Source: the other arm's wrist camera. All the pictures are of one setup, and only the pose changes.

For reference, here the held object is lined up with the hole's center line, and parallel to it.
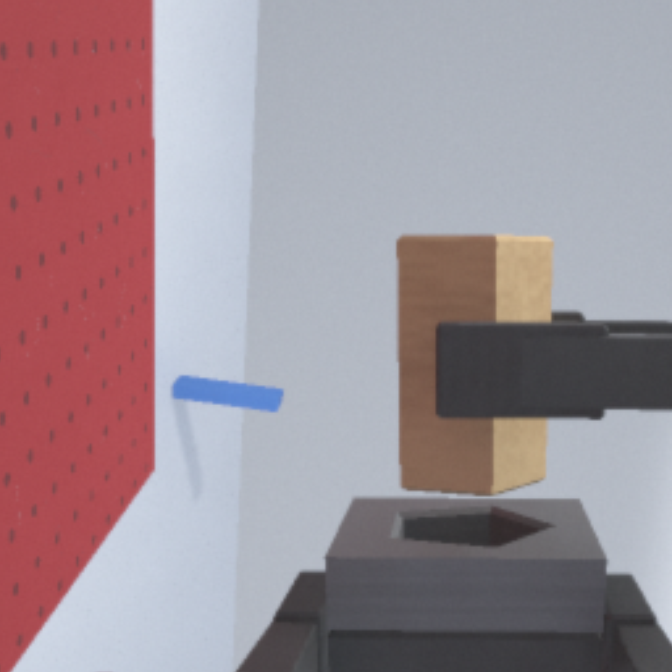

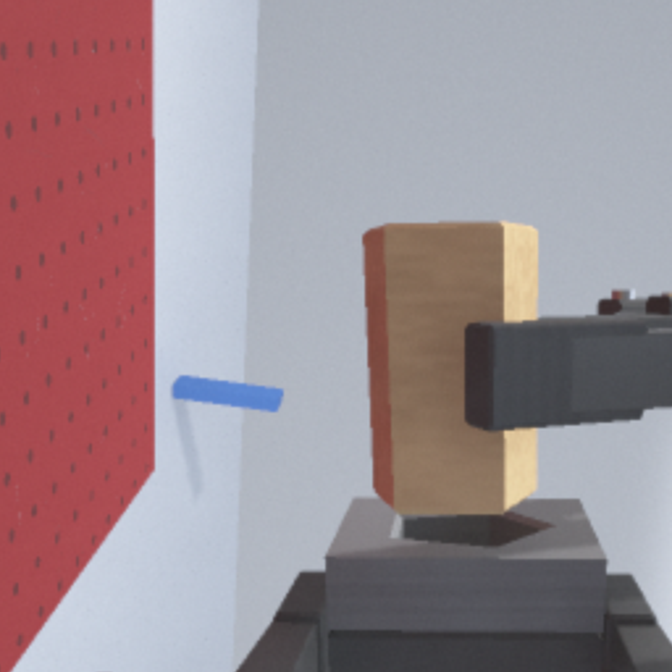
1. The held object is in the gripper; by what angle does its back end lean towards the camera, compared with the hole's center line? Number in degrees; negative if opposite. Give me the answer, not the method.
-1

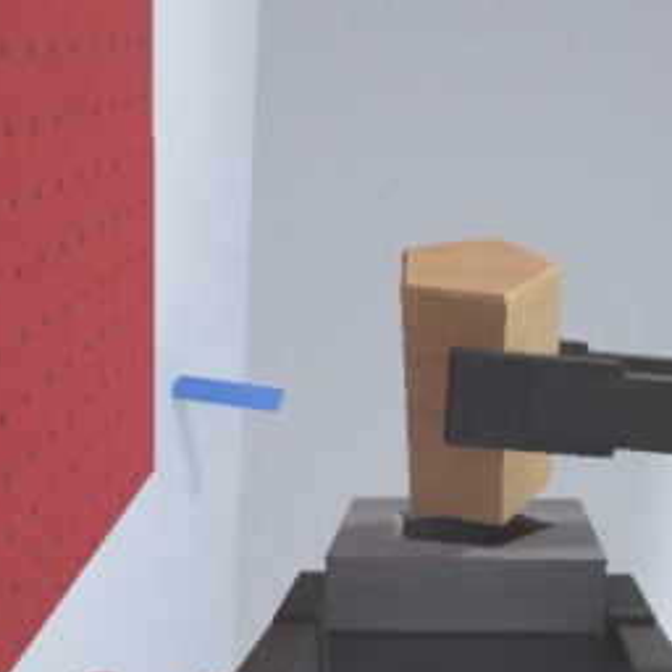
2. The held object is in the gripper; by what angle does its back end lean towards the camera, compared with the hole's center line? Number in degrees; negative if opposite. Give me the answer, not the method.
20

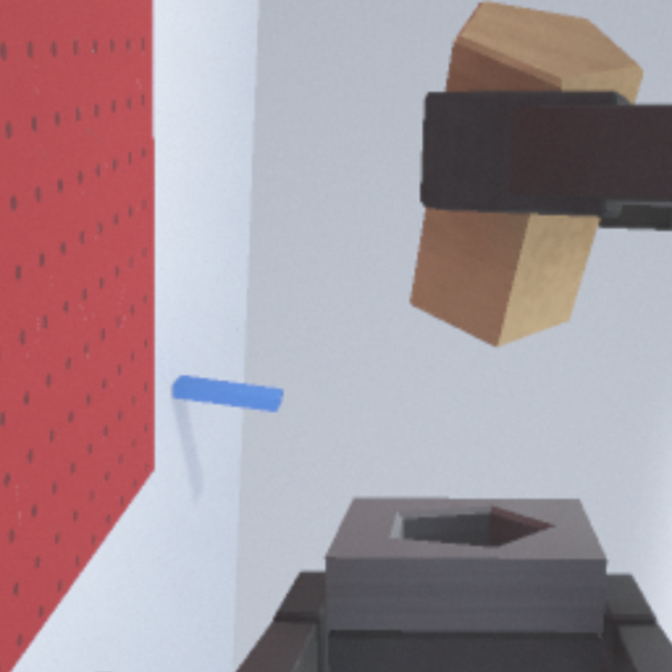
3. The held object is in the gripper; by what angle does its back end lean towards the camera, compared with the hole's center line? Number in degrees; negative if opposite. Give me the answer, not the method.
29

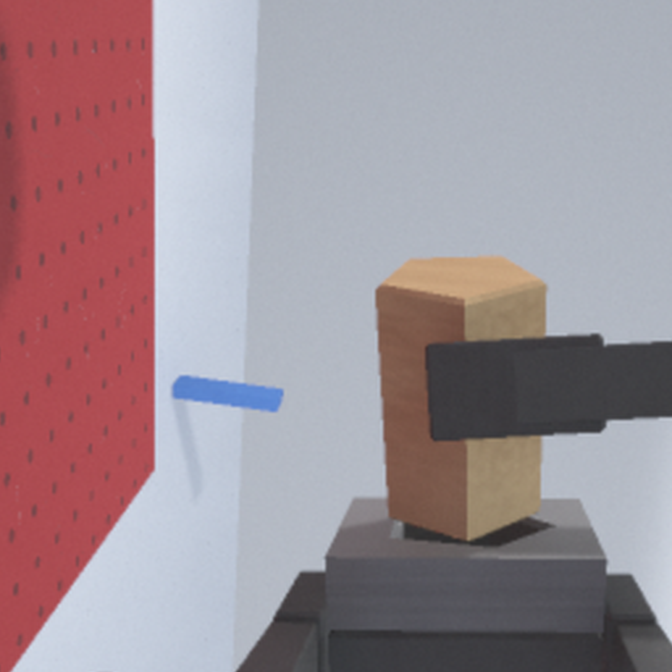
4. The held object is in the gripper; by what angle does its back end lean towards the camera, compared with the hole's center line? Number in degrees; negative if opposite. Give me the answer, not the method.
14

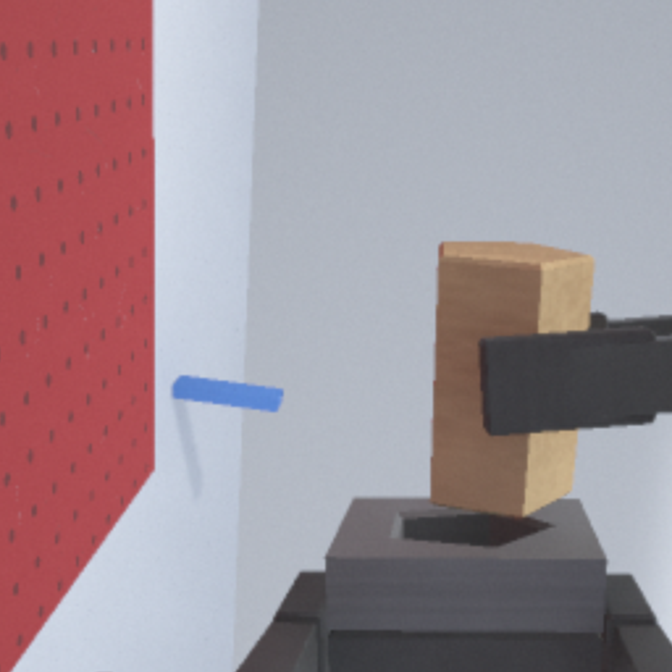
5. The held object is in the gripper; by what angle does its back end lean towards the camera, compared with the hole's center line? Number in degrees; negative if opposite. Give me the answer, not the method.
8

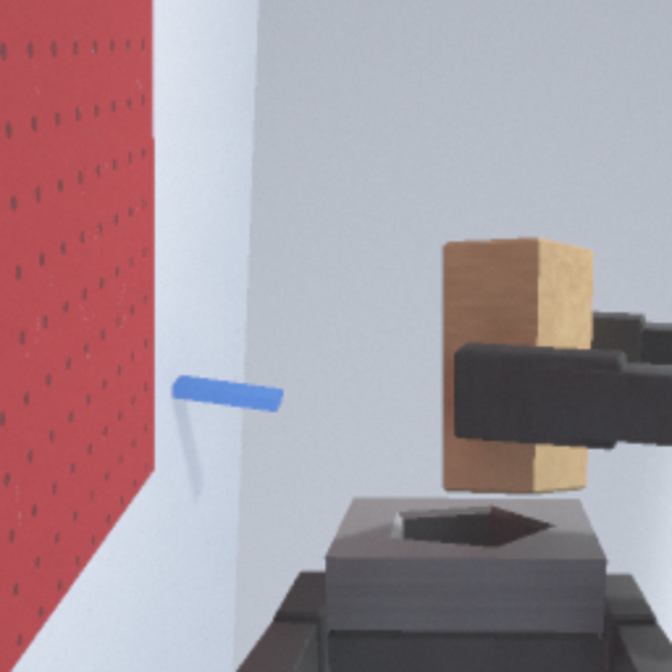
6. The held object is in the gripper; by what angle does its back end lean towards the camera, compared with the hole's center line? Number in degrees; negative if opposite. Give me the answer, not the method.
-8

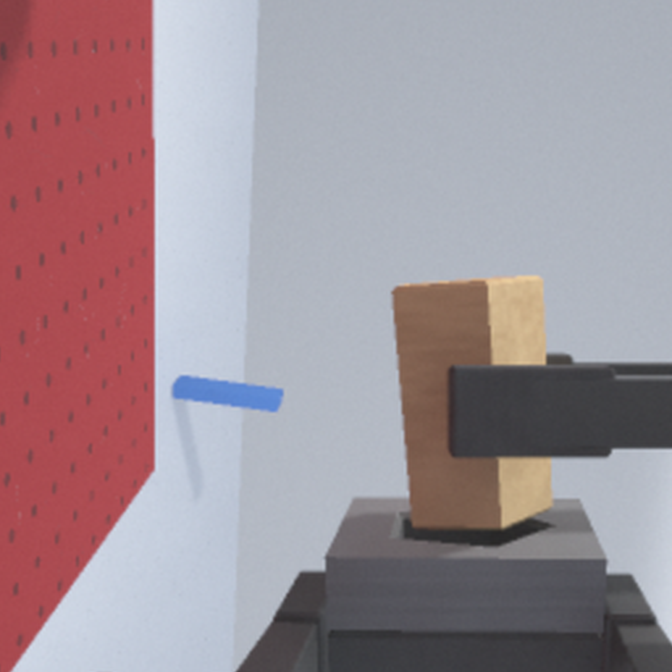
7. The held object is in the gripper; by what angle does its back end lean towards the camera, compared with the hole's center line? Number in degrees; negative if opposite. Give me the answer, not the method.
0
